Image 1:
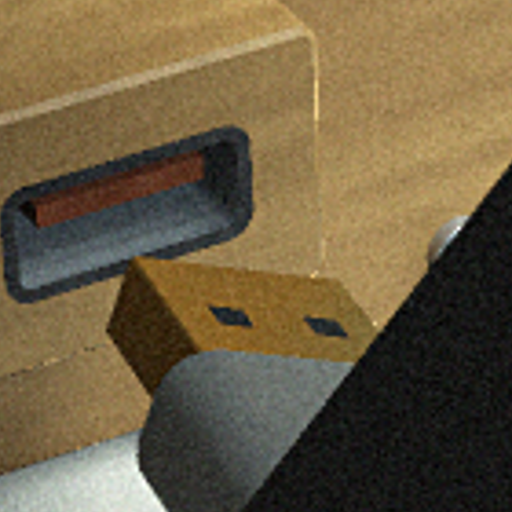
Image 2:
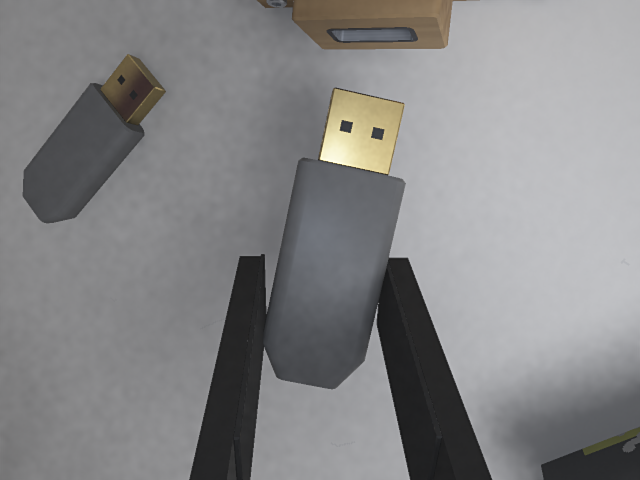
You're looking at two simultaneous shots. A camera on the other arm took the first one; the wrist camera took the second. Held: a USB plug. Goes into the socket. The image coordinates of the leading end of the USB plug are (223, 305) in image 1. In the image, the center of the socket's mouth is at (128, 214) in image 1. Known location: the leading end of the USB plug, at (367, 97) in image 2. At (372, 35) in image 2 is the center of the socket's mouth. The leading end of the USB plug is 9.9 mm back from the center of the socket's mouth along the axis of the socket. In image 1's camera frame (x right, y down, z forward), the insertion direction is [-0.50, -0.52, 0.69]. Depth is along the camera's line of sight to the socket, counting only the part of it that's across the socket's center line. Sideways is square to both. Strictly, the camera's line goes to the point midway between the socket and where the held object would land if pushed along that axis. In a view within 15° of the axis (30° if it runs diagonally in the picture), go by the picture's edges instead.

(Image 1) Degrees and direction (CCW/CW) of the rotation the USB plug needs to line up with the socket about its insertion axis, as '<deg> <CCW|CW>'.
22 CCW
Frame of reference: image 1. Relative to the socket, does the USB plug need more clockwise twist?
No.
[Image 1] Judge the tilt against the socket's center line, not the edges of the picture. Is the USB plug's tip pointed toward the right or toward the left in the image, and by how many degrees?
Toward the right, 5°
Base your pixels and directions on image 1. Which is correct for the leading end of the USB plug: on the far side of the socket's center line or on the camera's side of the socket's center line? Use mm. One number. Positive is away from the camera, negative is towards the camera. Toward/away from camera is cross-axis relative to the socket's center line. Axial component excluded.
0
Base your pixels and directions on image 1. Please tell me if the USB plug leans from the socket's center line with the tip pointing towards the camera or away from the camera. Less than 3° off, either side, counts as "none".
Away
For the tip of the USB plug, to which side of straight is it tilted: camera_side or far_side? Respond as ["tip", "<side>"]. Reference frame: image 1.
["tip", "far_side"]
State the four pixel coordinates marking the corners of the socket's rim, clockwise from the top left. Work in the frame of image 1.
(13, 204), (235, 136), (239, 223), (20, 292)
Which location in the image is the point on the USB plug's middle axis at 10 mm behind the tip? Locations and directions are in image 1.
(297, 406)
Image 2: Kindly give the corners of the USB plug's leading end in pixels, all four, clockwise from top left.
(333, 86), (405, 102), (400, 106), (331, 91)
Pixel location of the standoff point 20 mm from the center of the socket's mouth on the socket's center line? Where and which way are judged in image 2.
(359, 158)
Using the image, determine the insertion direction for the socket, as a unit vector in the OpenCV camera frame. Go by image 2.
[0.09, -0.99, -0.09]
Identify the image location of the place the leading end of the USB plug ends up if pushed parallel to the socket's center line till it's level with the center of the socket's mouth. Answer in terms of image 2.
(374, 35)
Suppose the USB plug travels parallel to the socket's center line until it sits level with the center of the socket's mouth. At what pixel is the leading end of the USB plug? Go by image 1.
(133, 215)
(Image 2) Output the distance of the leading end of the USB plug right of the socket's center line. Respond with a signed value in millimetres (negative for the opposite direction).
0
